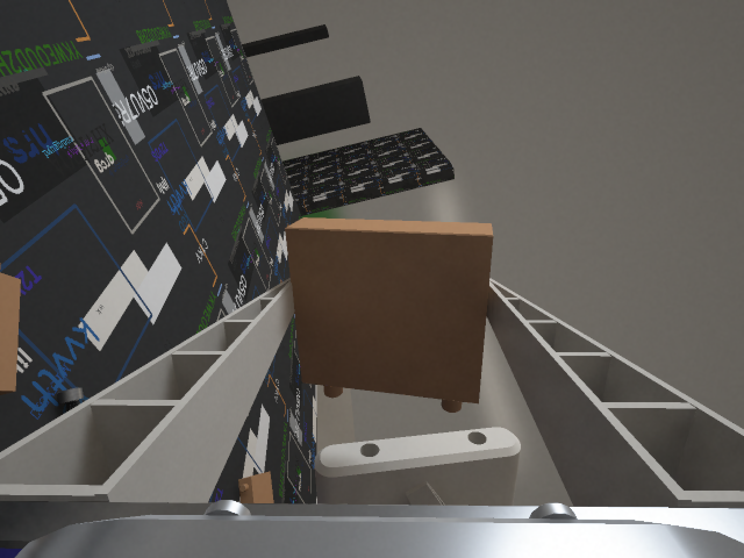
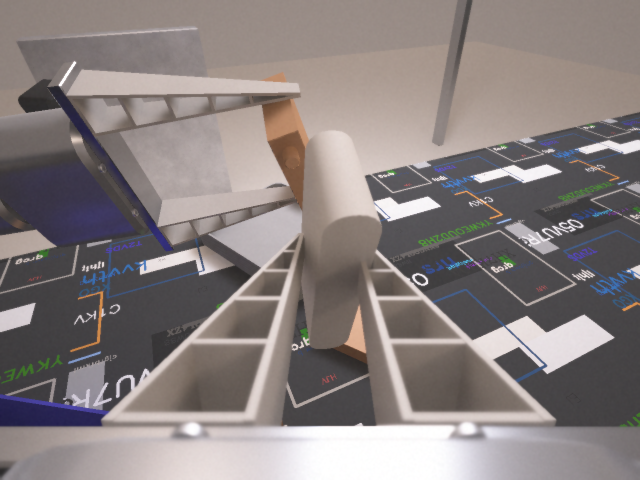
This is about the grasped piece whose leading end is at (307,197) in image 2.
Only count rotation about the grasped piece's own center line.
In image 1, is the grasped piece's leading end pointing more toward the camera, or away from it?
Away

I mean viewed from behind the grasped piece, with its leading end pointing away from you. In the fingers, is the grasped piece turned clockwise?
Yes

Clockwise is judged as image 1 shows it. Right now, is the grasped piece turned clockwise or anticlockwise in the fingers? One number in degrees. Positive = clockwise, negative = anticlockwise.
11

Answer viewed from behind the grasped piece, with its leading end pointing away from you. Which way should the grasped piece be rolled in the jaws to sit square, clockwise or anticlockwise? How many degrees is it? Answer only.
11° anticlockwise

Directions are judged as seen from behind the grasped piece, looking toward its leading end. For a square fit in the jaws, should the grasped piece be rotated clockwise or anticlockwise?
Anticlockwise
